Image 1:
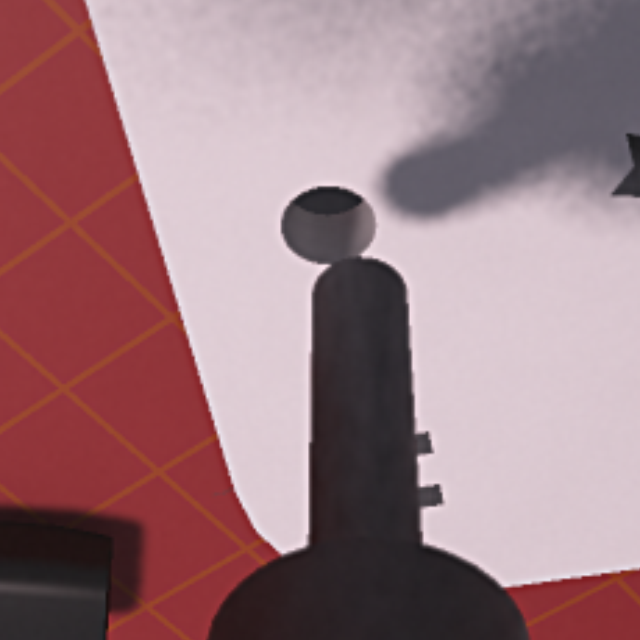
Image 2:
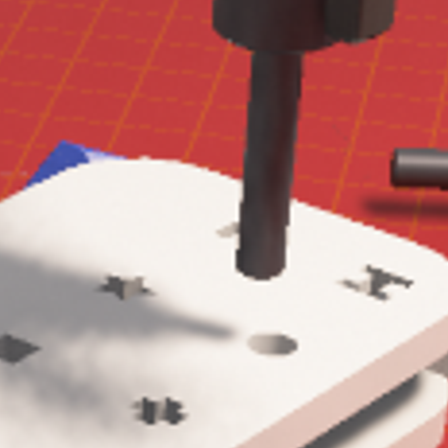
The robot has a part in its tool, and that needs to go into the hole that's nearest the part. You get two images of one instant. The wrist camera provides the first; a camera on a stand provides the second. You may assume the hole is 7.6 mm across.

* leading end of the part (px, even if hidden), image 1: [359, 293]
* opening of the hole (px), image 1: [328, 226]
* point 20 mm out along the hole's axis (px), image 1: [331, 387]
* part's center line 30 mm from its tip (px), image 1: [366, 575]
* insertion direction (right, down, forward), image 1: [-0.01, -0.61, 0.80]
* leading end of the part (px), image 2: [259, 270]
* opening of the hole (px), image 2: [272, 344]
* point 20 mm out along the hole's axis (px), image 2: [286, 216]
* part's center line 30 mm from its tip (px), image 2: [276, 71]
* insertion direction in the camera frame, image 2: [-0.01, 0.82, 0.57]
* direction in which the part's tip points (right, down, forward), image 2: [0.01, 0.80, 0.60]
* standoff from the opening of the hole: 11 mm
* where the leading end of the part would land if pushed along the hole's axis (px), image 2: [252, 342]
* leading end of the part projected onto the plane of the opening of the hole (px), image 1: [356, 205]

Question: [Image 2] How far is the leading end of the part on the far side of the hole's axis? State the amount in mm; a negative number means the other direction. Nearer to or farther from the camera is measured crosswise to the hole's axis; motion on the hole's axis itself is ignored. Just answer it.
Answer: 0

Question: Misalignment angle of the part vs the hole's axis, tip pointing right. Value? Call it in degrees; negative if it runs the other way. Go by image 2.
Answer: 1

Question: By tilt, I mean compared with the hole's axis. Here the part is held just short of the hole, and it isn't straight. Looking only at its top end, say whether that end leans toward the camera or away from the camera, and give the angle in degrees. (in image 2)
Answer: Toward the camera, 2°

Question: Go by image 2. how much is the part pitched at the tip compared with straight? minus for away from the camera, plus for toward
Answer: -2°

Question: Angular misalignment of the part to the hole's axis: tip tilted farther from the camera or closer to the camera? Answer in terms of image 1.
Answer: farther

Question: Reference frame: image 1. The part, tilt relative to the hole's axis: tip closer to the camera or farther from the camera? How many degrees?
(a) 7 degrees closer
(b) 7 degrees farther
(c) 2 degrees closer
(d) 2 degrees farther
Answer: d
